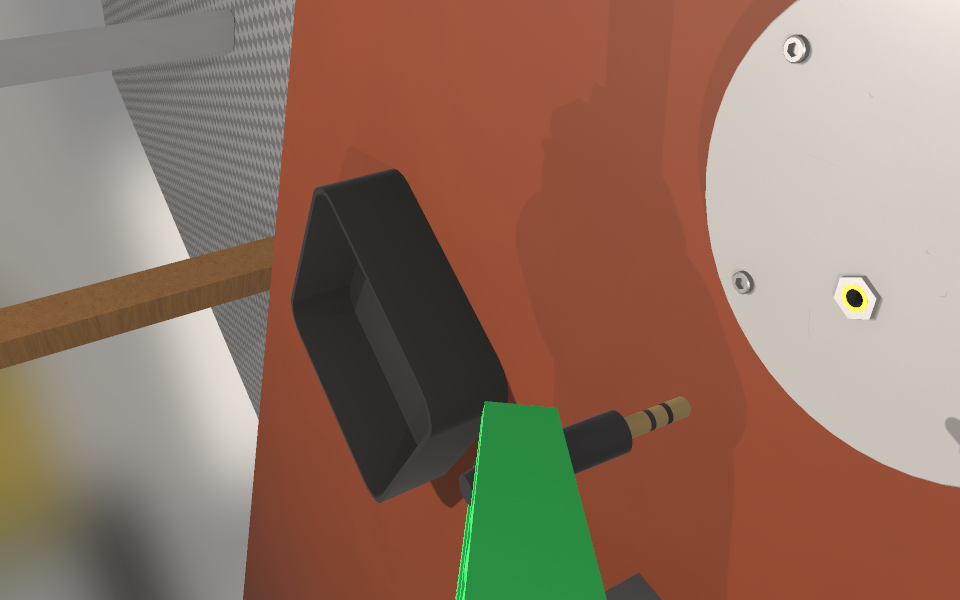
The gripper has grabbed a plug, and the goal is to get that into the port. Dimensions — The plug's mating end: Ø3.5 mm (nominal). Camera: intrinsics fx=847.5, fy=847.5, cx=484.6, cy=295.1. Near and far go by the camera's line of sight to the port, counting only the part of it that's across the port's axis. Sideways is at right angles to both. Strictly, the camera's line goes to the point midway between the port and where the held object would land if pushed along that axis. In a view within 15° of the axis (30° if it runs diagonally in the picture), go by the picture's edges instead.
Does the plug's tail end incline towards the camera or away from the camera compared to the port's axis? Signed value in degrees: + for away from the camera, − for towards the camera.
1
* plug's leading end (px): (686, 405)
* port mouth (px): (854, 298)
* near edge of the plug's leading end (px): (690, 403)
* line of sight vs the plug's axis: 55 deg
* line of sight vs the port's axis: 42 deg
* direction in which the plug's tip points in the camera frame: [0.88, -0.25, 0.41]
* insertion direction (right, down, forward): [0.85, -0.29, 0.44]
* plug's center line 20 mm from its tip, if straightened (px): (591, 449)
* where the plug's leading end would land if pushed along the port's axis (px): (860, 324)
